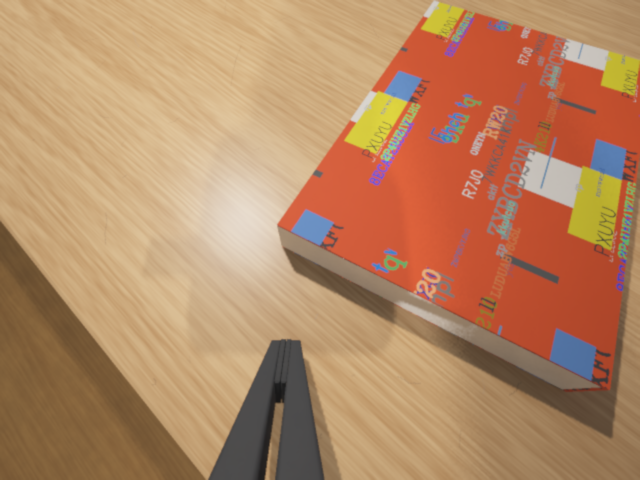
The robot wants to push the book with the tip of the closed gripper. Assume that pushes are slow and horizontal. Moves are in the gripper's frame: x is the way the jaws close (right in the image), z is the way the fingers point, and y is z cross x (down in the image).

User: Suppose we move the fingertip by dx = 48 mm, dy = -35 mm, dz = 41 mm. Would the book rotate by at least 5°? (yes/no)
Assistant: no

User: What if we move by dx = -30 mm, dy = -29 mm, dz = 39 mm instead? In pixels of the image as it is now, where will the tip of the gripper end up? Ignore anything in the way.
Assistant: (229, 240)

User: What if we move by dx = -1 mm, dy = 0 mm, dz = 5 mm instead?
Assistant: (285, 340)
